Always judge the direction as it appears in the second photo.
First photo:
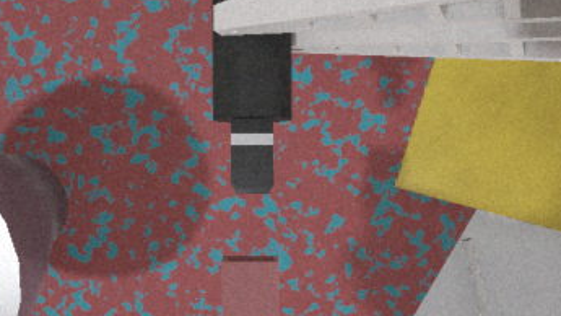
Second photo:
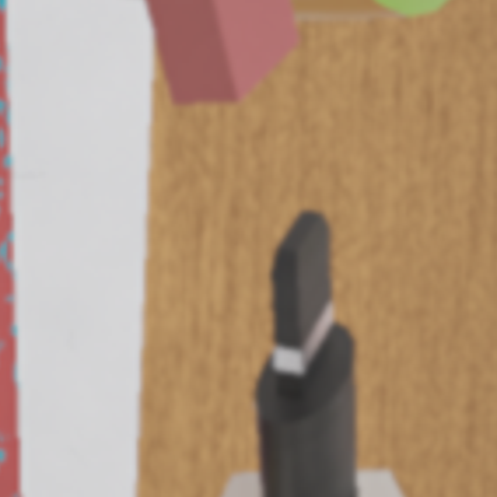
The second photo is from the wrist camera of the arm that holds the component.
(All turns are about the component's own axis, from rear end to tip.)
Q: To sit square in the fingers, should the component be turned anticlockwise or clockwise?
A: Anticlockwise

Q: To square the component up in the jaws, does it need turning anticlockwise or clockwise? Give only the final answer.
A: Anticlockwise
